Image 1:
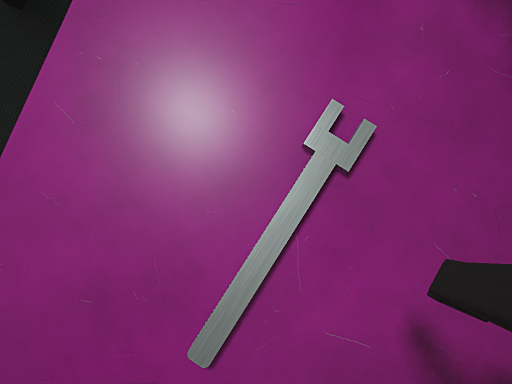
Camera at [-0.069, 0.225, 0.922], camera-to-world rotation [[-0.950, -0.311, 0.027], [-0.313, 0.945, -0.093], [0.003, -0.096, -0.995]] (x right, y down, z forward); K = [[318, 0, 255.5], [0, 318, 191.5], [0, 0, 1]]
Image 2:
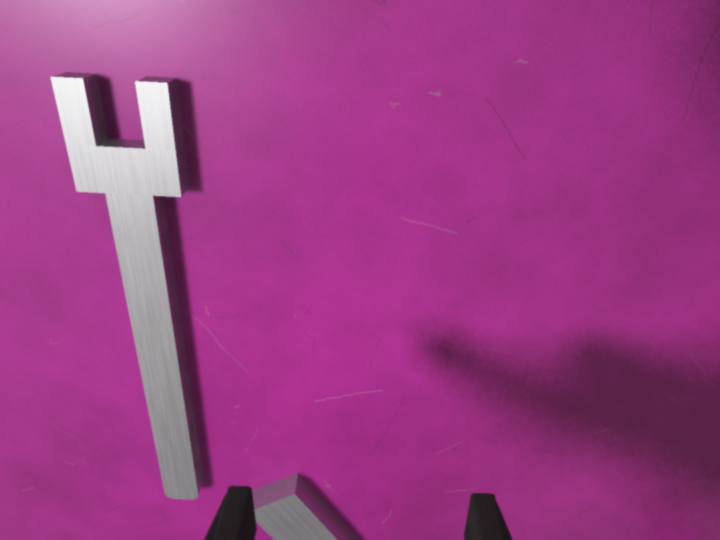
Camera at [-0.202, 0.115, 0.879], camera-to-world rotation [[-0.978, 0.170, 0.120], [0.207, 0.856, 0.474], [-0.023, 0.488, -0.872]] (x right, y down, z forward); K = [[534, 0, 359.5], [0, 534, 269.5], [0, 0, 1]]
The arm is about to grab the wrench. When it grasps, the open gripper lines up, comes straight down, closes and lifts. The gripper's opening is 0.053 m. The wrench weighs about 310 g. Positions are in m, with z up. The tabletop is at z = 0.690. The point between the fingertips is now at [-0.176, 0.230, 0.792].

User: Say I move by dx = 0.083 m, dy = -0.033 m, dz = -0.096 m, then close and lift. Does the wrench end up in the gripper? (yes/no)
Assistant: yes
